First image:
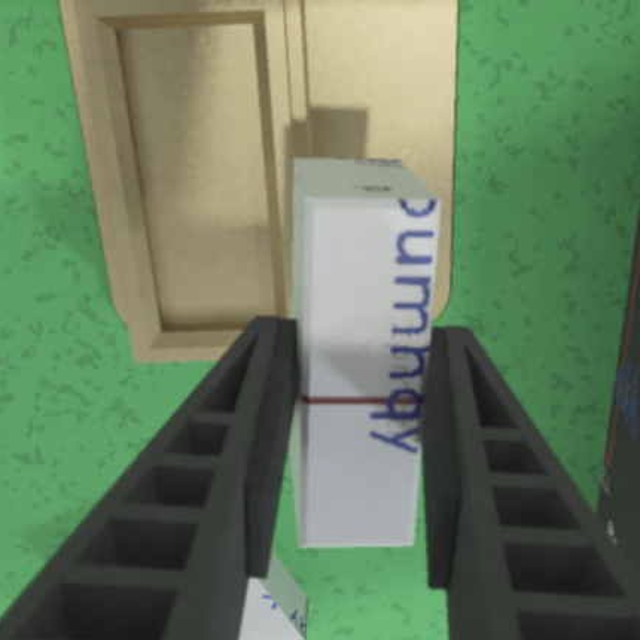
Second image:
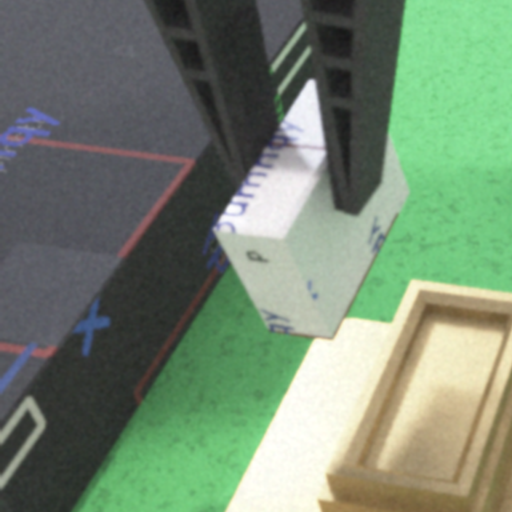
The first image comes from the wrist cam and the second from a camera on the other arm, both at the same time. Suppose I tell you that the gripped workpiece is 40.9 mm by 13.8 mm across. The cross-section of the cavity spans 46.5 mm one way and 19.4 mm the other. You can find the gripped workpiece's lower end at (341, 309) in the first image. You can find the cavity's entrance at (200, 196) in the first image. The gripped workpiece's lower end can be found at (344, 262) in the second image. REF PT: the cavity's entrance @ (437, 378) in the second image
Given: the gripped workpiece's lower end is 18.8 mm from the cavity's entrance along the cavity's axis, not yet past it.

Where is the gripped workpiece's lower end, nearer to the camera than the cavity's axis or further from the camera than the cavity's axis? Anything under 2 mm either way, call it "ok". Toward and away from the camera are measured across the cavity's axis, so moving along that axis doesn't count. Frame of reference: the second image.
further

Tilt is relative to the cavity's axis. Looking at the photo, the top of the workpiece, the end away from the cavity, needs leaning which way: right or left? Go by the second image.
right

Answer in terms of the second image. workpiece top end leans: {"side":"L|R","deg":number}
{"side":"L","deg":8.1}

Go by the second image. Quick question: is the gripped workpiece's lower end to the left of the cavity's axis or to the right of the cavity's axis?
left

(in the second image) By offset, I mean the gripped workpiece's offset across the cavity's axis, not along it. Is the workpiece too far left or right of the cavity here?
left

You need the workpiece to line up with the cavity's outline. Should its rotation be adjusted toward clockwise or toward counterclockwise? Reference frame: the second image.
It should be adjusted toward counterclockwise.

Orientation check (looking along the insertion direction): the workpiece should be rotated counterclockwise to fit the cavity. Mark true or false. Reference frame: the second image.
True

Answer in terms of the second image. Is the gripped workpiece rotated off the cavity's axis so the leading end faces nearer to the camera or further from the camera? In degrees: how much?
further, 3.2°

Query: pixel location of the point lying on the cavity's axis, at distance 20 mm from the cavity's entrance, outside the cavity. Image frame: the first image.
(179, 241)

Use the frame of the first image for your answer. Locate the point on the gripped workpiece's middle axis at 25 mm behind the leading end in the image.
(360, 374)

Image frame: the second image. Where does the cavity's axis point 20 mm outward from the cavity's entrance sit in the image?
(426, 308)

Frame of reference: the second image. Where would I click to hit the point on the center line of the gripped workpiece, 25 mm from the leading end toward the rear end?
(303, 169)

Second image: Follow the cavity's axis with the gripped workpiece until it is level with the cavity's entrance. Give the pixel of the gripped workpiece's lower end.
(358, 327)

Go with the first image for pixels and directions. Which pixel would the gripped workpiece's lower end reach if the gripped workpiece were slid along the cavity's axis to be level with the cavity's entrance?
(342, 260)

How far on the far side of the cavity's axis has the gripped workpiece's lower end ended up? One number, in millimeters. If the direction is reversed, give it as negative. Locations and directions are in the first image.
+5

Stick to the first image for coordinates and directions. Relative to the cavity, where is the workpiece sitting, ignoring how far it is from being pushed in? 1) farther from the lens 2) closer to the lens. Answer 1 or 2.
1

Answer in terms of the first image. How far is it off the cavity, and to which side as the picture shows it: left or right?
23 mm to the right
